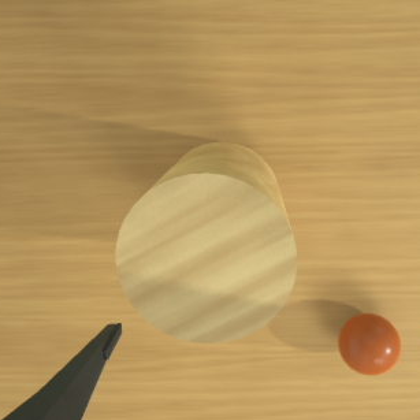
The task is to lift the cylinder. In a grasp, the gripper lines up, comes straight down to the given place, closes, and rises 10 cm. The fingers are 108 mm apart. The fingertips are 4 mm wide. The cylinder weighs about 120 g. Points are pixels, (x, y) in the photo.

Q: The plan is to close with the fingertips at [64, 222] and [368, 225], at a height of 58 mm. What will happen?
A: It's held firmly, and lifts cleanly.
